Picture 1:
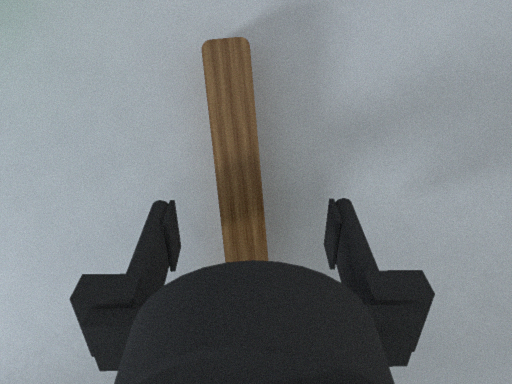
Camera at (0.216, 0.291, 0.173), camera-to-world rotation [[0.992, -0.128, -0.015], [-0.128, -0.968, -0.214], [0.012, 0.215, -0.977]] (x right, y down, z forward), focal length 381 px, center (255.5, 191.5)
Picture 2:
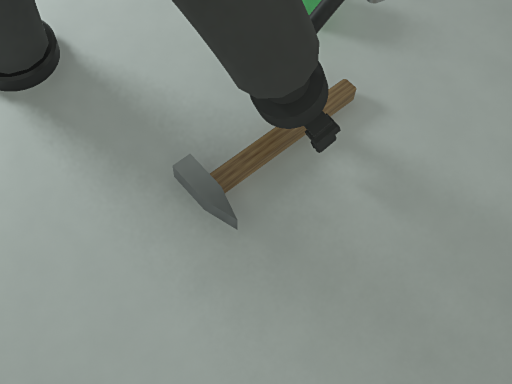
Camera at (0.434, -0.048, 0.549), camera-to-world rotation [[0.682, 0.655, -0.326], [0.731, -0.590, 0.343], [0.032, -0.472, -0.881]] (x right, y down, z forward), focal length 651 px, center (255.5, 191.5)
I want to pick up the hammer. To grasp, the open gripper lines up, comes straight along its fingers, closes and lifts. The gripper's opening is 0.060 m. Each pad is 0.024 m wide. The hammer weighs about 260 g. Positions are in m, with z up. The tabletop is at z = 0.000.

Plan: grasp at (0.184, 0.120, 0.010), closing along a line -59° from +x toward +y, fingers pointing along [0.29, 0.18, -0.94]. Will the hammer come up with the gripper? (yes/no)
yes
